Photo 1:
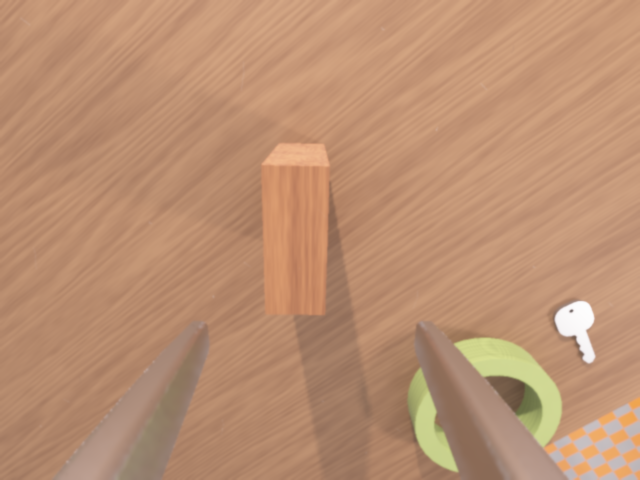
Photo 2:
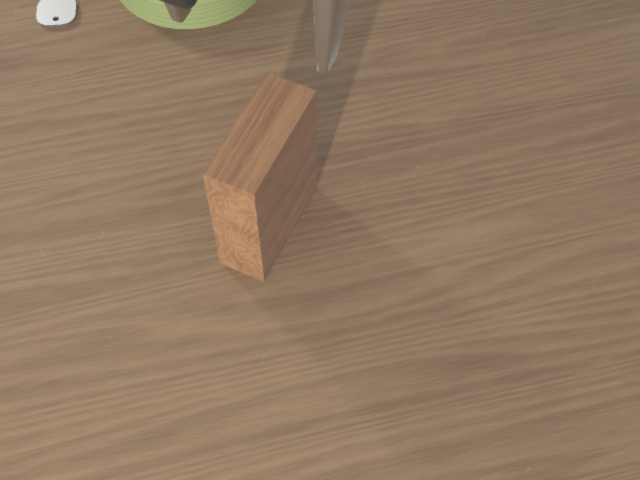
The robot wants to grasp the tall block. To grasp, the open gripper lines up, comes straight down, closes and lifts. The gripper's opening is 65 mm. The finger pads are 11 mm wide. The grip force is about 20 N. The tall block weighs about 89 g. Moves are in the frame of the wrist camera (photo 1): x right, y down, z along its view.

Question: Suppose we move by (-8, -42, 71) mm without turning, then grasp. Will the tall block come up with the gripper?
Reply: Yes.

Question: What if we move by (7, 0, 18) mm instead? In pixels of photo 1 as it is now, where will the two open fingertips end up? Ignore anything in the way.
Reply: (243, 323) and (423, 322)

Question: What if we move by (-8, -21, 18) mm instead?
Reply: (200, 264) and (379, 264)
